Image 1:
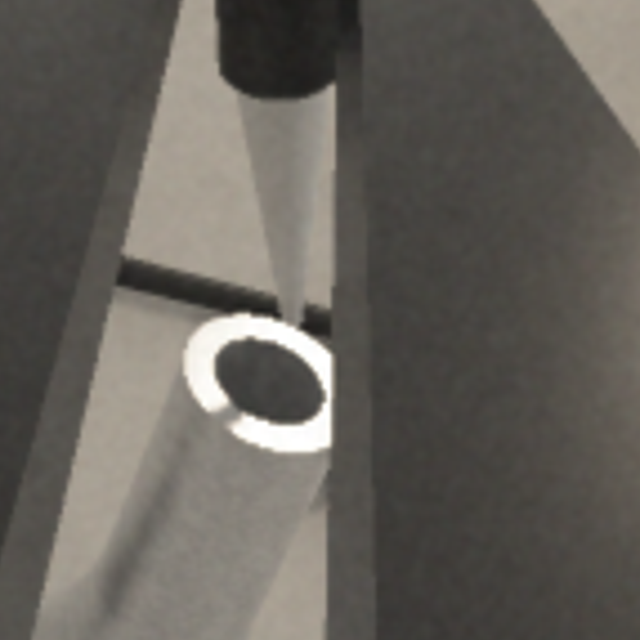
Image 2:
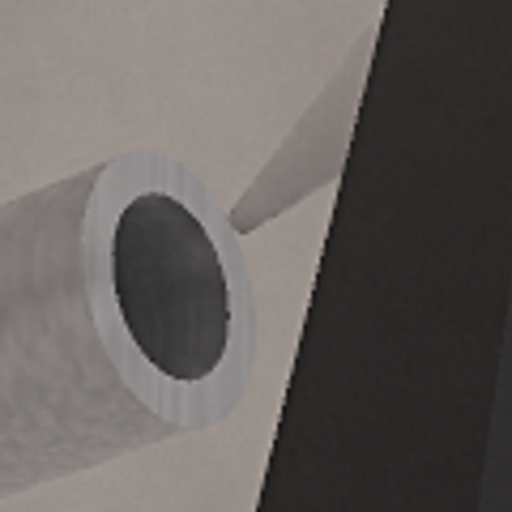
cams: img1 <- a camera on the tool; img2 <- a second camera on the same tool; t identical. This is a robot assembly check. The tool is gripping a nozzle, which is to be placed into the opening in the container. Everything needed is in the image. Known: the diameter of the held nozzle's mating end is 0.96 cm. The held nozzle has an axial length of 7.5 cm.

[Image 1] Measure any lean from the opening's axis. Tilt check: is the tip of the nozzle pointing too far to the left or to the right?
right

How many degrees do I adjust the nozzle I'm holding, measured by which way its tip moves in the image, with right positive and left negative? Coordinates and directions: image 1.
-21°

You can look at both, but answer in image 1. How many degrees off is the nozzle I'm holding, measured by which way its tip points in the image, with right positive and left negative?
21°

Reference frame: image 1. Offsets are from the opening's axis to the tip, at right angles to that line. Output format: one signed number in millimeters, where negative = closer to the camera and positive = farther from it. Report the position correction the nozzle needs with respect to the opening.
-3

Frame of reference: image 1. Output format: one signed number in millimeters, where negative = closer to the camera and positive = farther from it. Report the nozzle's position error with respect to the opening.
3
